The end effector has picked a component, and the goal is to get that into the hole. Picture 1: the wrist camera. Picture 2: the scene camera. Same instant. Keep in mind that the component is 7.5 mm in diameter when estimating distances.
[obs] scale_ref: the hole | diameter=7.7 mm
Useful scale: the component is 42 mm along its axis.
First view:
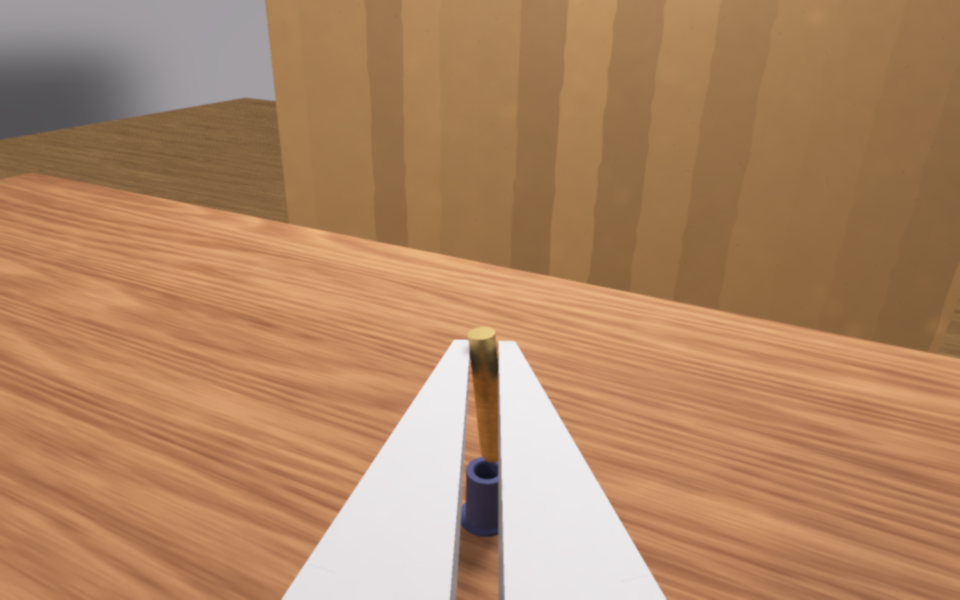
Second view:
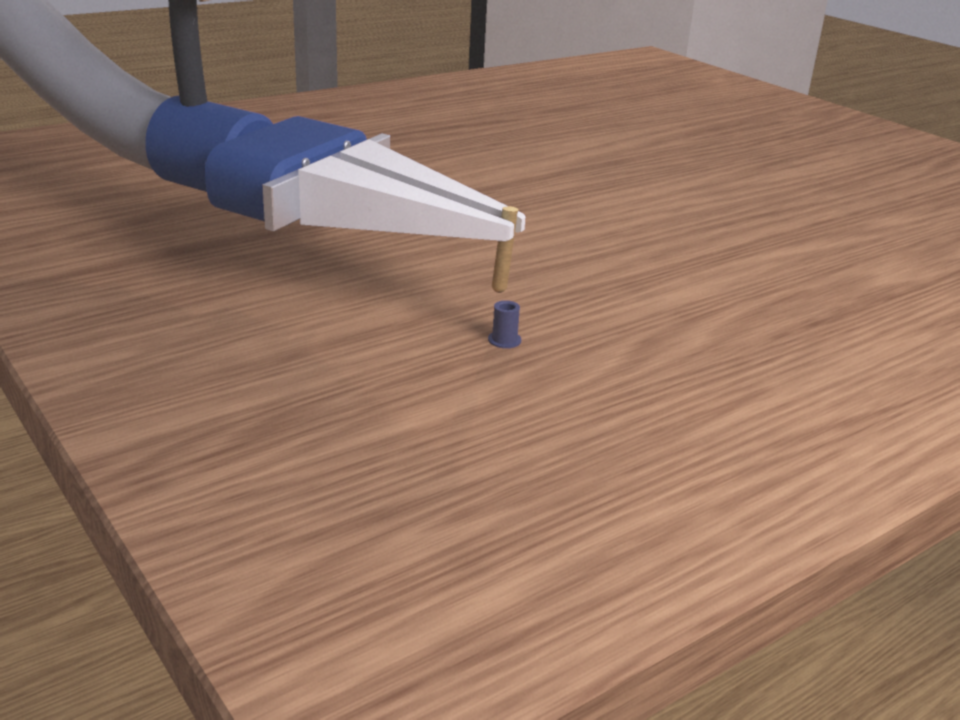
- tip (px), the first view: (494,459)
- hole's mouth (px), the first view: (486,469)
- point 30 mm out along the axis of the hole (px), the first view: (489,385)
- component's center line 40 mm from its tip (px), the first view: (481,338)
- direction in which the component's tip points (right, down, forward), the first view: [0.09, 0.91, 0.40]
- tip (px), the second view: (498,292)
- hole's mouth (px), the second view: (507,306)
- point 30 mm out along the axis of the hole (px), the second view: (511,248)
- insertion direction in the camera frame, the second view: [-0.05, 0.86, 0.50]
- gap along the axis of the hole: 7.1 mm
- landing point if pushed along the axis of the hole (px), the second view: (497,305)
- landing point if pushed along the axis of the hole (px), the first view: (493,479)
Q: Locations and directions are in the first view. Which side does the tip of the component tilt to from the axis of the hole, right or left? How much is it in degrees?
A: right, 6°
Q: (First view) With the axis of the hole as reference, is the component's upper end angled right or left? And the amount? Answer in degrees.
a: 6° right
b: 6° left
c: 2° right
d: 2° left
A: b
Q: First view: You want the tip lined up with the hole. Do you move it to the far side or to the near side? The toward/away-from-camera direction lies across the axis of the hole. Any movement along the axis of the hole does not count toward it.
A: far side
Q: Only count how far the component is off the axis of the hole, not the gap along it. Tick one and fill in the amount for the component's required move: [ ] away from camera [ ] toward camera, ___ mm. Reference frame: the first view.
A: Away from camera, 4.0 mm
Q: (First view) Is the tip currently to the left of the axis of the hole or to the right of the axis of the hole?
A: right
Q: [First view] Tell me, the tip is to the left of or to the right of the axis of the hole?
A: right
